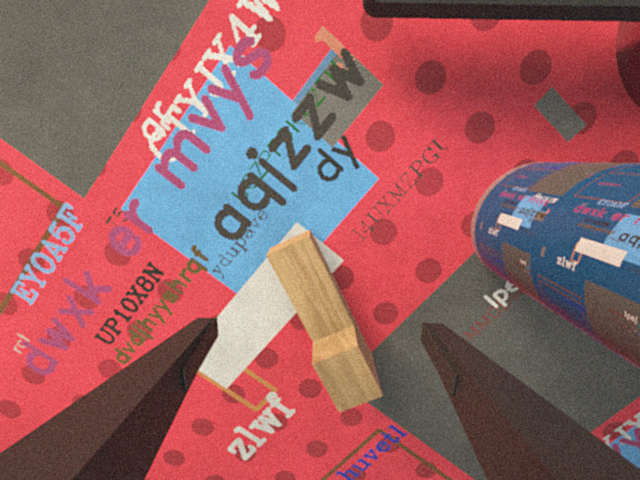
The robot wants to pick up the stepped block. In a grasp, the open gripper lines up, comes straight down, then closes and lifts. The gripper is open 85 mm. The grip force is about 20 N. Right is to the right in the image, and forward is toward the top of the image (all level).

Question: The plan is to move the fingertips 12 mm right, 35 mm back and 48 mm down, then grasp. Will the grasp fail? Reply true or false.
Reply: true

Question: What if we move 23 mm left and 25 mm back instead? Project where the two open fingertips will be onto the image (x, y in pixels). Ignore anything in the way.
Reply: (171, 376) and (364, 380)

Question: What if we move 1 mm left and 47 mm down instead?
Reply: (243, 281) and (392, 285)

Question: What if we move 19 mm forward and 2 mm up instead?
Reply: (212, 285) and (427, 290)

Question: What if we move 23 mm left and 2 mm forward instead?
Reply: (162, 321) and (365, 326)

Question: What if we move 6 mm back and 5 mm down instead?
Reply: (223, 331) and (416, 335)

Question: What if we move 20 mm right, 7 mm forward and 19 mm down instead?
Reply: (273, 291) and (452, 295)

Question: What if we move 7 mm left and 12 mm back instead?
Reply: (204, 350) and (402, 355)

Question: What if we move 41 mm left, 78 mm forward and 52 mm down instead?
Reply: (158, 138) and (322, 142)
